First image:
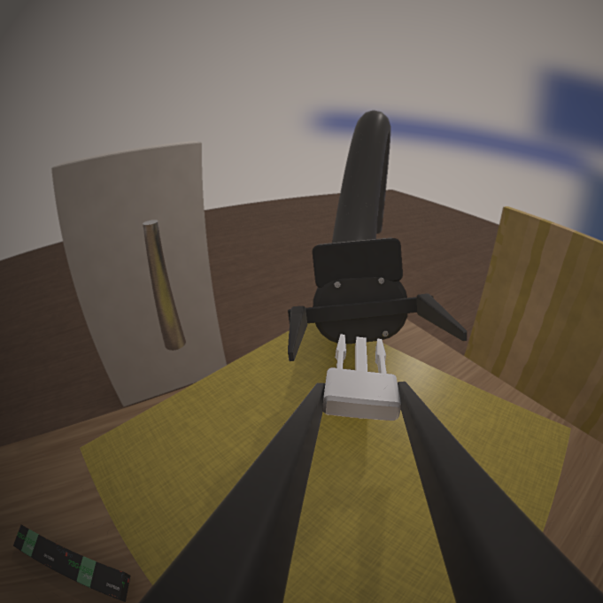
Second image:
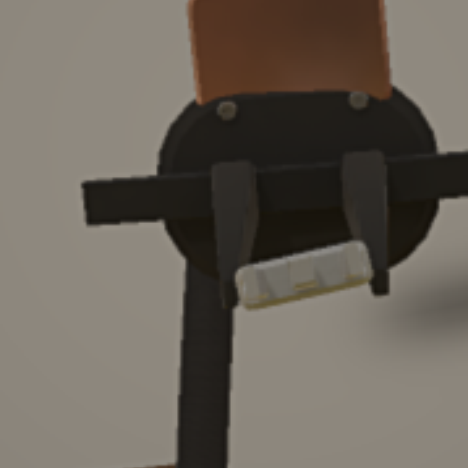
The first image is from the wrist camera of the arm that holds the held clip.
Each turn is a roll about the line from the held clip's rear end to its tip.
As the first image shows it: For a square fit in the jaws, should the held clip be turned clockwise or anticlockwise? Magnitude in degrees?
Anticlockwise, 9°
